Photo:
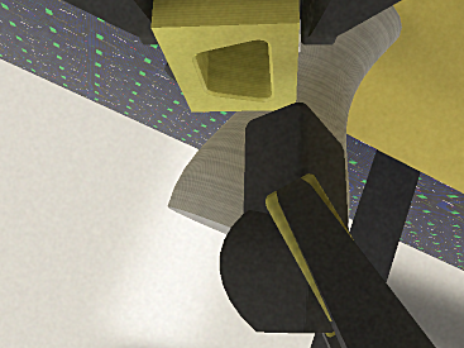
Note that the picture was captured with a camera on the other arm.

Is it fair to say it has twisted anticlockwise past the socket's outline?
Yes
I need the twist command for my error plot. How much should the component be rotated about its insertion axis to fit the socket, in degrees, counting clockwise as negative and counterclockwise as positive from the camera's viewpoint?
-22°
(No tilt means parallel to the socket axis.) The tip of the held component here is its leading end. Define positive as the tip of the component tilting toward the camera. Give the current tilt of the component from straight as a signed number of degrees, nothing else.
-2
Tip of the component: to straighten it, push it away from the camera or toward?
Toward
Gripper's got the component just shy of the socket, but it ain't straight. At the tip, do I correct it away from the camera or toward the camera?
Toward
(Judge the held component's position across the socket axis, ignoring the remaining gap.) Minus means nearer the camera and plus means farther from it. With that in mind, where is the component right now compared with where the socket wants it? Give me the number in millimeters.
-3.1 mm
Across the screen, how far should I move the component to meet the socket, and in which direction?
11.7 mm to the left
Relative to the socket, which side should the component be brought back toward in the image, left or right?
Left
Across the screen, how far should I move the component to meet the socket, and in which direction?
11.7 mm to the left
